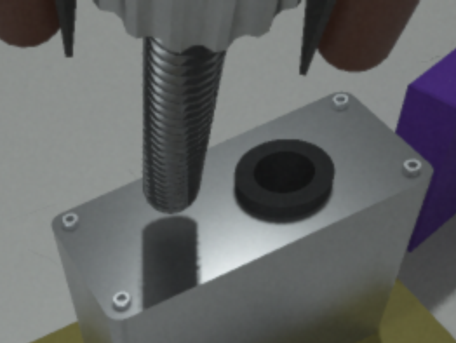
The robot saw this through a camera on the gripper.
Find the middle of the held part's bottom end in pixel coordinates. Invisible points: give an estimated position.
[170, 185]
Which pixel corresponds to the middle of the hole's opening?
[284, 171]
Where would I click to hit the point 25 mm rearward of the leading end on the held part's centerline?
[176, 133]
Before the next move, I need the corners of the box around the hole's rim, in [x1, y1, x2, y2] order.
[253, 151, 315, 193]
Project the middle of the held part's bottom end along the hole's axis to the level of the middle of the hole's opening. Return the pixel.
[171, 201]
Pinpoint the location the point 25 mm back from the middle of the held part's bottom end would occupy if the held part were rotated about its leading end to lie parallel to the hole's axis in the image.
[164, 91]
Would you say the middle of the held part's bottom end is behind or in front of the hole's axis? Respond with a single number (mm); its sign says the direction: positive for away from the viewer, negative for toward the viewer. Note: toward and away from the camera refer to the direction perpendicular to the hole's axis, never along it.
-9.8
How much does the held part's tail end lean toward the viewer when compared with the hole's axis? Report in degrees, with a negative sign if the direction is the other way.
27
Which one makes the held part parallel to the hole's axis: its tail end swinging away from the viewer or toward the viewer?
away
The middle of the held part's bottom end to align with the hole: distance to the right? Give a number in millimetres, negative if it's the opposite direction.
30.7
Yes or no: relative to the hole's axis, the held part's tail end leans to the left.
no
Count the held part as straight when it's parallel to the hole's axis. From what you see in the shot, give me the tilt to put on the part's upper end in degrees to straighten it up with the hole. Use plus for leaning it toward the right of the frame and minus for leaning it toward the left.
-7°
